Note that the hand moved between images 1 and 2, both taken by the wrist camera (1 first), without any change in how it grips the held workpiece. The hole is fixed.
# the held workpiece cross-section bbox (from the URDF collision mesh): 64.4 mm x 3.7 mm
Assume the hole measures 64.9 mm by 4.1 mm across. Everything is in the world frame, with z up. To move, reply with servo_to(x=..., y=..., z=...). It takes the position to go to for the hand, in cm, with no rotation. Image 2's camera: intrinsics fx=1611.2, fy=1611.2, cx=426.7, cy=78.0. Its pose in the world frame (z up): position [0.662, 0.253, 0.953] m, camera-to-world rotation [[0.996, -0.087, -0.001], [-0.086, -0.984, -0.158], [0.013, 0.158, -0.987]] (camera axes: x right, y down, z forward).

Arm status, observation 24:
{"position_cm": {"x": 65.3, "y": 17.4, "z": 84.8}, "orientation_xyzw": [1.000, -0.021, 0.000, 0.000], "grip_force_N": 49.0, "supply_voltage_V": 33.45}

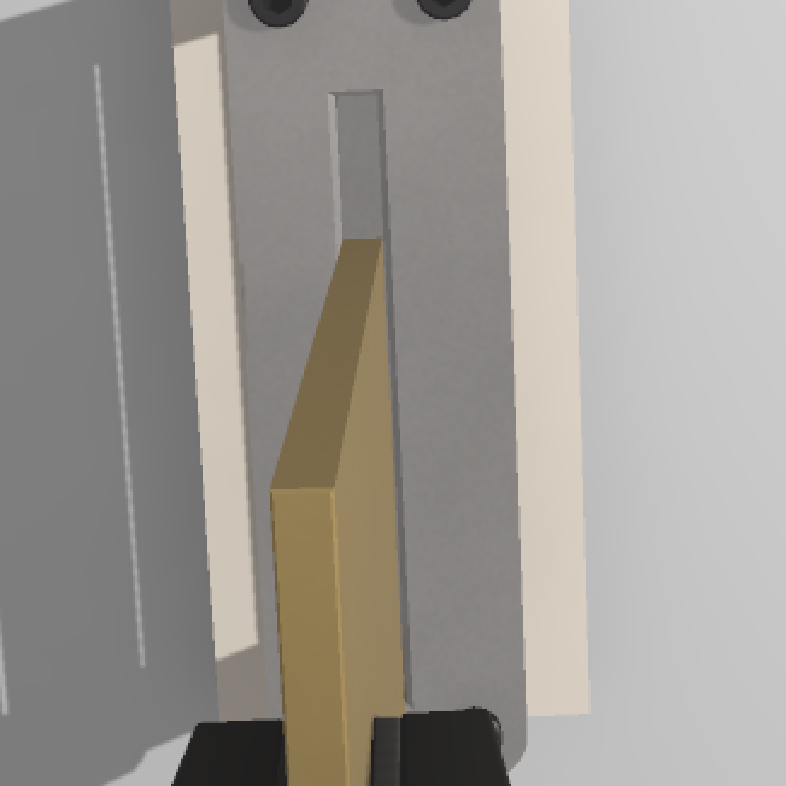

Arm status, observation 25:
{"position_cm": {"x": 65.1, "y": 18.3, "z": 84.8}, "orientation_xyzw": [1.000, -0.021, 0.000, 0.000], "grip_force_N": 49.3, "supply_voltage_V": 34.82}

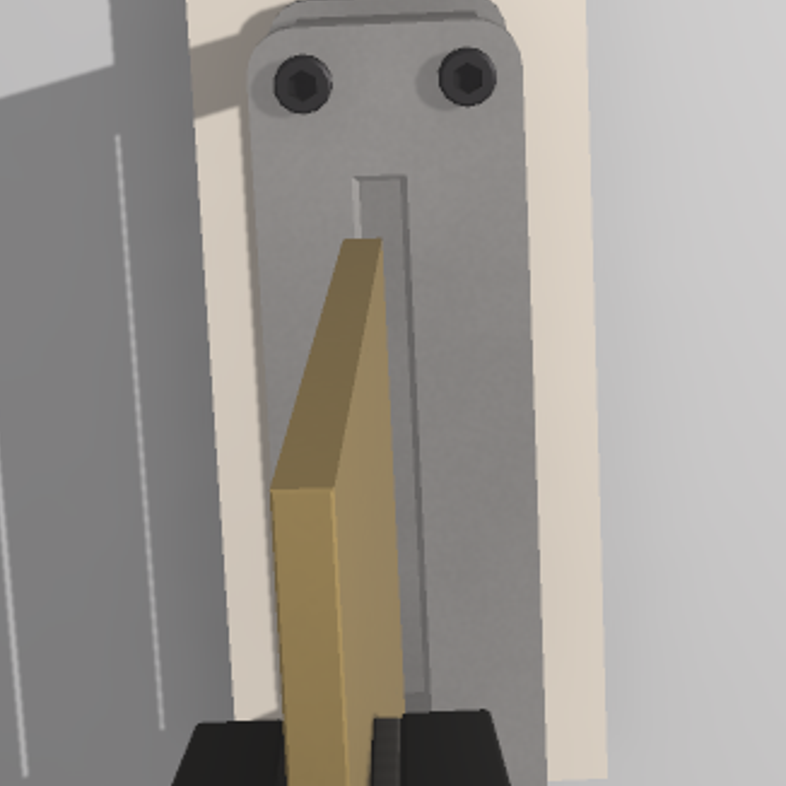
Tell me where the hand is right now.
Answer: {"x": 65.1, "y": 18.3, "z": 84.8}
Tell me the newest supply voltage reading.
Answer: 34.82 V
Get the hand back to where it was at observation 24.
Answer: servo_to(x=65.3, y=17.4, z=84.8)
